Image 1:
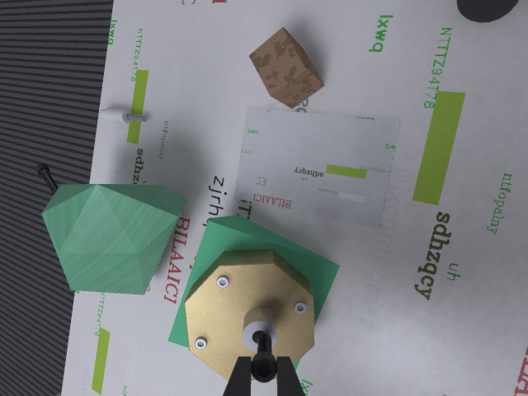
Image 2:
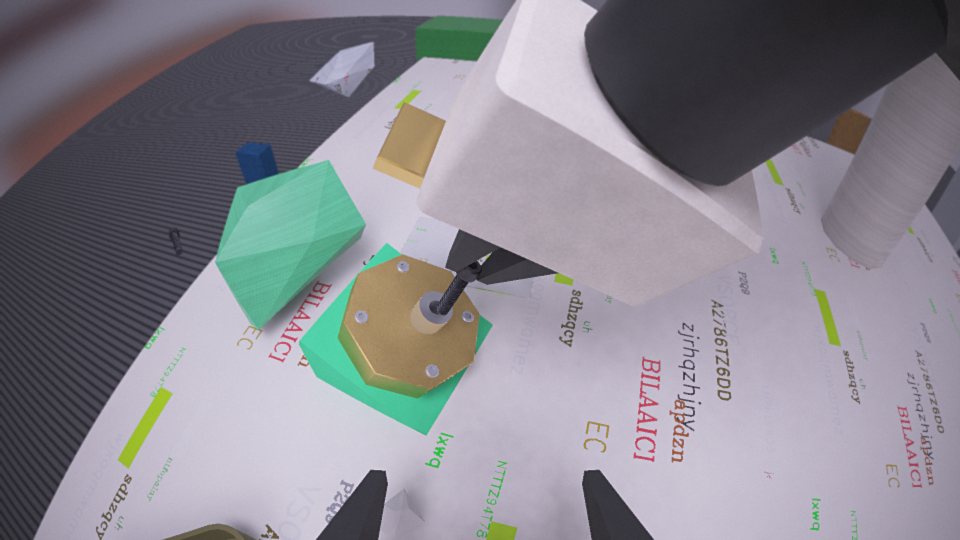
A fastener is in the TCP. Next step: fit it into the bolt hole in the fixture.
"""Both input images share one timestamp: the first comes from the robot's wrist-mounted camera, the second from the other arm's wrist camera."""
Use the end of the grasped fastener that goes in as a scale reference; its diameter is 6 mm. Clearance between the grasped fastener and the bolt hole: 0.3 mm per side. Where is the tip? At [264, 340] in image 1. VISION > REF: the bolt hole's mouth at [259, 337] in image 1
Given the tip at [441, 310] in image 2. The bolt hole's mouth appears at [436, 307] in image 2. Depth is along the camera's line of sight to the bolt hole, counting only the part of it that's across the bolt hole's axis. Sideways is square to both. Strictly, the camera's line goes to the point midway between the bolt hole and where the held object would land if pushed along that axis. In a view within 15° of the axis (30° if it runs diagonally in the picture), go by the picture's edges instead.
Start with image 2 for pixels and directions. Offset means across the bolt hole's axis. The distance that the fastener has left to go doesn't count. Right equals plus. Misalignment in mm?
2.6 mm
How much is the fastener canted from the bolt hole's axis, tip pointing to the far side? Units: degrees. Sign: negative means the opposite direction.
-13
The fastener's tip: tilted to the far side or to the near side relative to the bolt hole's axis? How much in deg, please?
13° to the near side
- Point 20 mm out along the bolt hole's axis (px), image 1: [258, 367]
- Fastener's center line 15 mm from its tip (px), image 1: [264, 353]
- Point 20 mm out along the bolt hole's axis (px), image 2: [454, 287]
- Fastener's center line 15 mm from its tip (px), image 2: [456, 288]
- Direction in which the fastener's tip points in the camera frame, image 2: [-0.46, 0.63, 0.63]
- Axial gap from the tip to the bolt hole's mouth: 0.8 mm
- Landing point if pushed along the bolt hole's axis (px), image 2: [441, 311]
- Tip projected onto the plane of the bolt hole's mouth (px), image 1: [264, 339]
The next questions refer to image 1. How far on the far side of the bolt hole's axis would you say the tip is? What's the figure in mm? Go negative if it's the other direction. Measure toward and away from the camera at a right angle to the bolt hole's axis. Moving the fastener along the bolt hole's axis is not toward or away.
0.8
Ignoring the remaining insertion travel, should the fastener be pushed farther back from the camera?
No.
